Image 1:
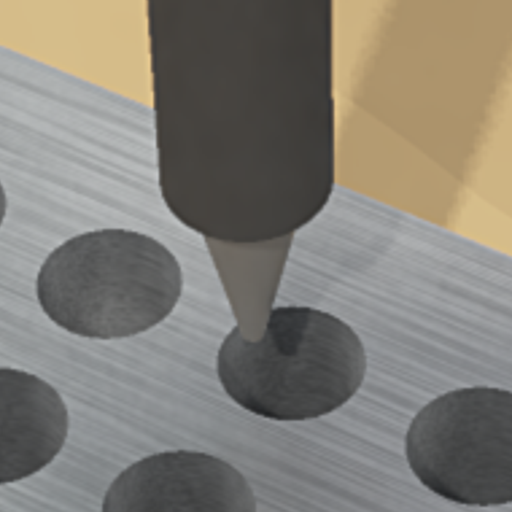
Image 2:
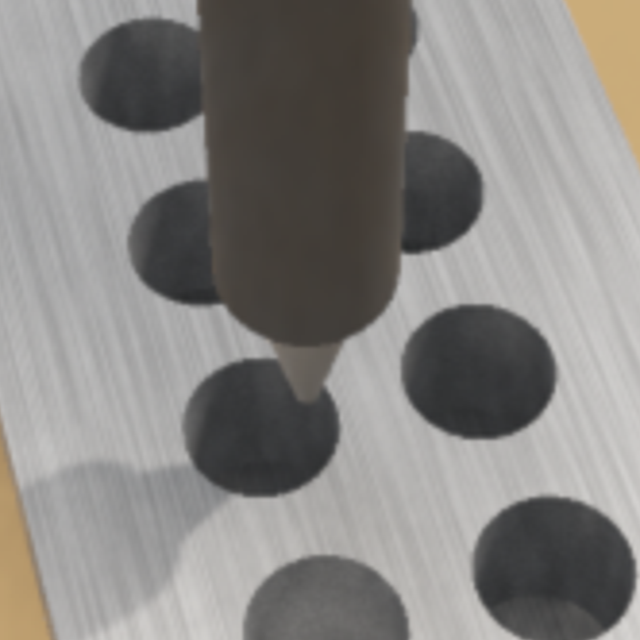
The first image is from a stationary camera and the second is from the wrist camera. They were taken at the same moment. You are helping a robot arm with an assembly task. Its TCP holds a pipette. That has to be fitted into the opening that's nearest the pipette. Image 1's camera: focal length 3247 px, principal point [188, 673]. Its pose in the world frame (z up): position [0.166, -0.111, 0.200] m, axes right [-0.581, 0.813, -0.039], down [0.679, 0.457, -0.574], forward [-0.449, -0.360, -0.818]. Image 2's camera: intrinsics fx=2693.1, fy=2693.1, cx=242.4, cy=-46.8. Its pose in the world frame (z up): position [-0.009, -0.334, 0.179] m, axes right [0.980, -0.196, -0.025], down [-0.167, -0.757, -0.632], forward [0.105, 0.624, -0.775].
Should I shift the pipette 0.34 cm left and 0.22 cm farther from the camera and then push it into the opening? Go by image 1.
No. That move goes the wrong way. Move the pipette 0.34 cm right and 0.22 cm farther from the camera. Then push it straight in.
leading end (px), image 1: [252, 333]
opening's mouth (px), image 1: [291, 362]
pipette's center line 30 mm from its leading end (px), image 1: [243, 87]
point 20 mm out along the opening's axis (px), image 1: [288, 209]
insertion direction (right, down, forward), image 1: [0.04, 0.57, 0.82]
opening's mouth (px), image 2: [261, 426]
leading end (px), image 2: [307, 392]
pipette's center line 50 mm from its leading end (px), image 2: [304, 27]
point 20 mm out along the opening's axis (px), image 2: [256, 301]
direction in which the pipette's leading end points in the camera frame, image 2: [0.02, 0.63, 0.78]
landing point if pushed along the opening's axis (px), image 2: [307, 432]
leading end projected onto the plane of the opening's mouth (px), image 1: [254, 382]
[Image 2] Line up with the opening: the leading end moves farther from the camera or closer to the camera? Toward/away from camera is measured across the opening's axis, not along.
farther
